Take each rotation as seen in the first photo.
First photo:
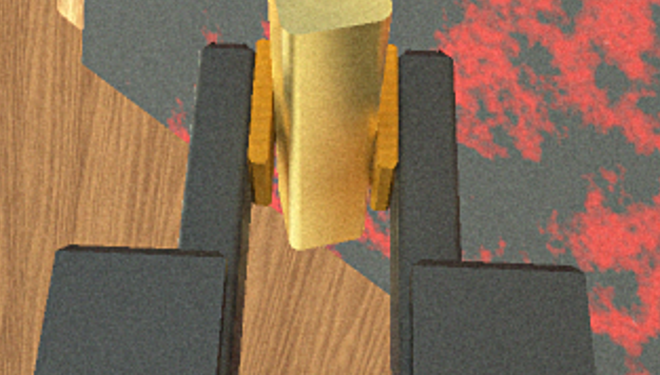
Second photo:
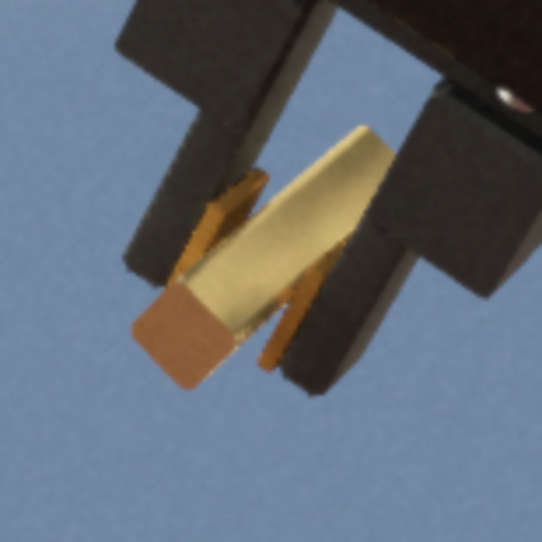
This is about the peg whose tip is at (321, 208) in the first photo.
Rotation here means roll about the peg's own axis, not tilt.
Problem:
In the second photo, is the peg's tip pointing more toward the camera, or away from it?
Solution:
toward
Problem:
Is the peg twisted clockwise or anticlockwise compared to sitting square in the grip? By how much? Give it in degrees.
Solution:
anticlockwise, 14°
